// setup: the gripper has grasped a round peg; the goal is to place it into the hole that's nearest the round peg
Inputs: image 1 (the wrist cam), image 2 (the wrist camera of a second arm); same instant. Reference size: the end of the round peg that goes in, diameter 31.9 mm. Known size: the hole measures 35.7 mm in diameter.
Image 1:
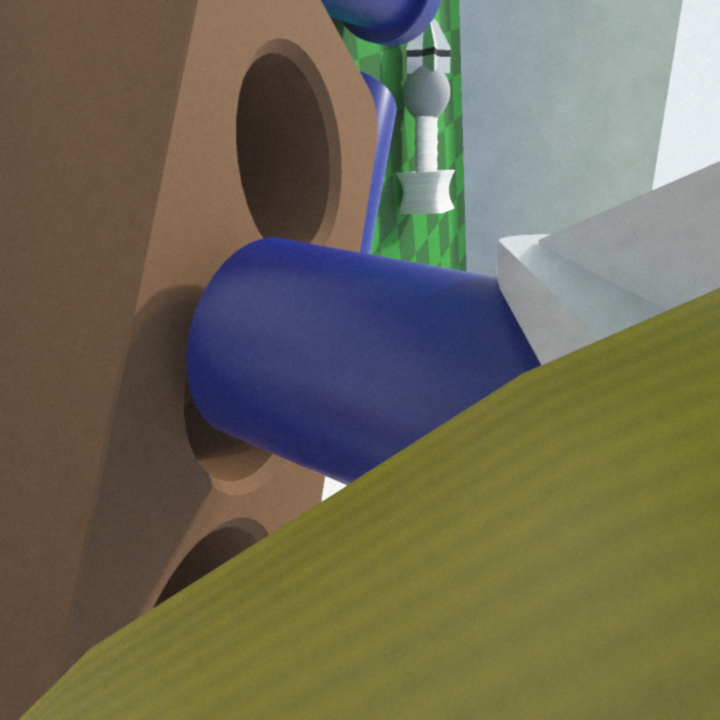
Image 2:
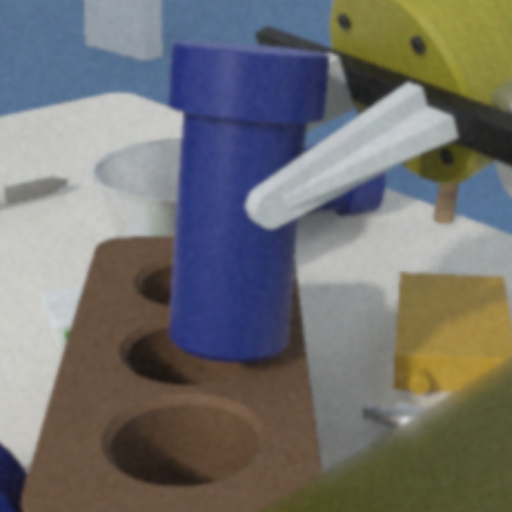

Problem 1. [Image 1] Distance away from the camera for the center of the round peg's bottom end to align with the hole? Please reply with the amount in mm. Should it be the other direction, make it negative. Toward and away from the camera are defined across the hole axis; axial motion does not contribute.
10

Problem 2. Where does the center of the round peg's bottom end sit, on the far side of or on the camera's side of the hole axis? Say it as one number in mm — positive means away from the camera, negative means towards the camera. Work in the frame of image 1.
-10

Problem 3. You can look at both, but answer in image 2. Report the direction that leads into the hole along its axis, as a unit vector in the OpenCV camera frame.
[-0.05, 0.94, 0.35]

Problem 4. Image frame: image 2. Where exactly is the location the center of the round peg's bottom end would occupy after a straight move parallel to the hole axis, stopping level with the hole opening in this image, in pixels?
[229, 360]

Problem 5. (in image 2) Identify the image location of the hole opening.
[190, 347]

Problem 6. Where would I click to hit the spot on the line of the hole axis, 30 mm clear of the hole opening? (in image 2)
[185, 247]

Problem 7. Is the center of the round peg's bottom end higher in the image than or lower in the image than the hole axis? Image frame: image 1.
Higher

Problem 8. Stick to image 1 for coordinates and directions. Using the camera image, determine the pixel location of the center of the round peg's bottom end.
[256, 336]

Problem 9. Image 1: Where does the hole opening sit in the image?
[259, 384]

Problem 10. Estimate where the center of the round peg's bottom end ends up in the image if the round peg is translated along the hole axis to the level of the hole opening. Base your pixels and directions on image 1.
[232, 333]

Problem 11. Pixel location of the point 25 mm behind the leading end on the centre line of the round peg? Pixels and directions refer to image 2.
[234, 254]

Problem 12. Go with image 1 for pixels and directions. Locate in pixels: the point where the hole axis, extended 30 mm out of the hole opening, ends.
[418, 405]

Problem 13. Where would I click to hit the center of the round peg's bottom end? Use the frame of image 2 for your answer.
[228, 344]

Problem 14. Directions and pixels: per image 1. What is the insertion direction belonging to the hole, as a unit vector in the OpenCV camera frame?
[-0.92, -0.10, 0.38]

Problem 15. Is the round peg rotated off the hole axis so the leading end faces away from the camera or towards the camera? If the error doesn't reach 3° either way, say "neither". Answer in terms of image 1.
Away

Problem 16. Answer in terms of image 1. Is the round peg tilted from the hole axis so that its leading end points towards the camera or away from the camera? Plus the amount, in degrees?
6.3° away

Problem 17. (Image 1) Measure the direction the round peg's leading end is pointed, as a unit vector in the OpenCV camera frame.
[-0.85, -0.25, 0.47]

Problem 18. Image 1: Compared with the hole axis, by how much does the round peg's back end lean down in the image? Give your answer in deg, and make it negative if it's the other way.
9.4

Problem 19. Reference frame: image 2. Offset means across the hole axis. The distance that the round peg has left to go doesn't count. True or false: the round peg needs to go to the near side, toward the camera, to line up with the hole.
False

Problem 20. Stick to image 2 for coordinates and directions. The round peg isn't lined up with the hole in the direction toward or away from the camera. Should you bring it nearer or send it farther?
Farther
